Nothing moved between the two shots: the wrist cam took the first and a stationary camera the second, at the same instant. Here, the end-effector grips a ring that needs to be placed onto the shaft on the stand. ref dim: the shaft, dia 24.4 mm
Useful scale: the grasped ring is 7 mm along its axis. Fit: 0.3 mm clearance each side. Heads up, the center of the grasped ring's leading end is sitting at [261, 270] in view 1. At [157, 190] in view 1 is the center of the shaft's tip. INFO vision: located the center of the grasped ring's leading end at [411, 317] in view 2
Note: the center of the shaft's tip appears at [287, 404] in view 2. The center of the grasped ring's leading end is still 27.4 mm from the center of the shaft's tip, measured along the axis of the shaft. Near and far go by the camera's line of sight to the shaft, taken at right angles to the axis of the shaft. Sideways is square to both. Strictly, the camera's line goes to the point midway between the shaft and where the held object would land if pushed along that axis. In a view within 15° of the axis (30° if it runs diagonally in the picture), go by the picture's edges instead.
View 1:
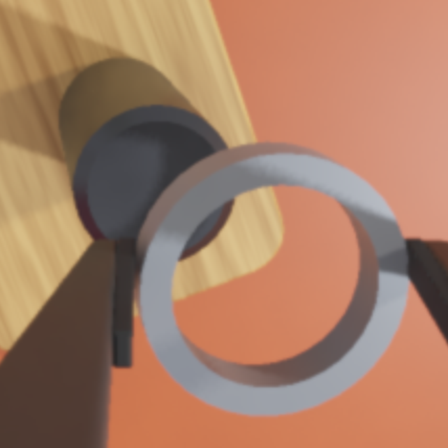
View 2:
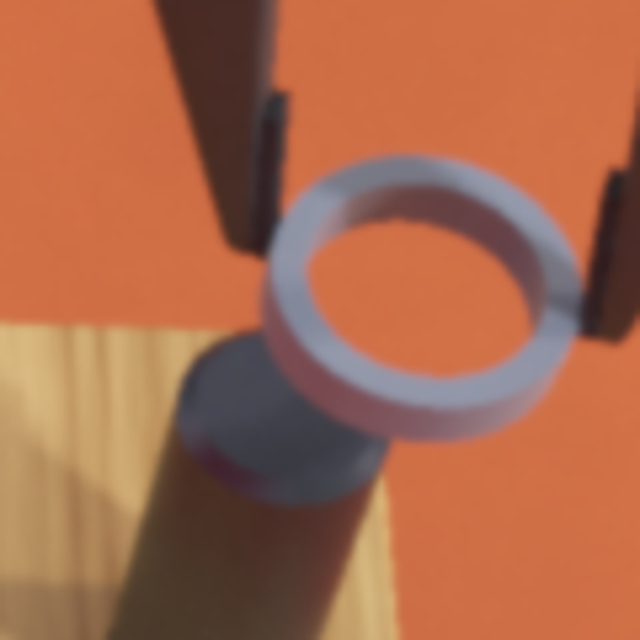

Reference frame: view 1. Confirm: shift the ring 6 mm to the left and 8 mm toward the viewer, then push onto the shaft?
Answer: Yes. It's already straight, so go ahead.
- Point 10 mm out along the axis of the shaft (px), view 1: [166, 207]
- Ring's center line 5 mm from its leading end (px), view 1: [271, 283]
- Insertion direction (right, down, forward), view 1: [-0.11, -0.28, 0.95]
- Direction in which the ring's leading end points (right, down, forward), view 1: [-0.14, -0.27, 0.95]
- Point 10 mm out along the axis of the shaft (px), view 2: [303, 354]
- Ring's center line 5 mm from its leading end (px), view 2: [421, 291]
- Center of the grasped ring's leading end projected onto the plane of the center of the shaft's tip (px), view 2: [362, 457]
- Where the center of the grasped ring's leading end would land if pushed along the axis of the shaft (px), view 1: [221, 213]
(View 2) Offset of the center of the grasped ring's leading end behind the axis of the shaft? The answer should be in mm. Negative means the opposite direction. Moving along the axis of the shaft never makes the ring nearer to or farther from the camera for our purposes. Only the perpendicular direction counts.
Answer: -4
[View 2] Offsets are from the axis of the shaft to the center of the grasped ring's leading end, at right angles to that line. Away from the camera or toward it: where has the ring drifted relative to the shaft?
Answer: Toward it
